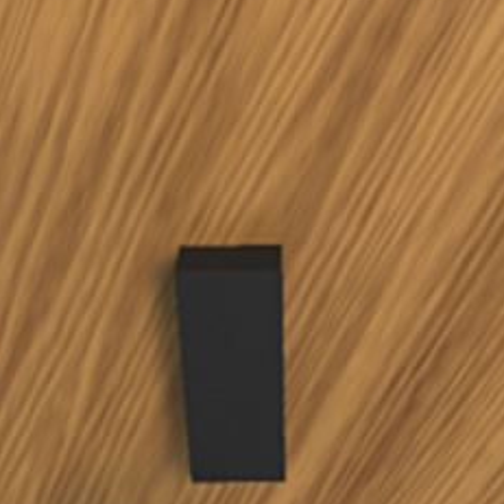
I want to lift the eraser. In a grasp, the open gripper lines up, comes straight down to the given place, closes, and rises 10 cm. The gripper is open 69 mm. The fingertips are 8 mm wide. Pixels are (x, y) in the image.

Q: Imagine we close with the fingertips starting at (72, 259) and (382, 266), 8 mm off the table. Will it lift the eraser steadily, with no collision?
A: Yes
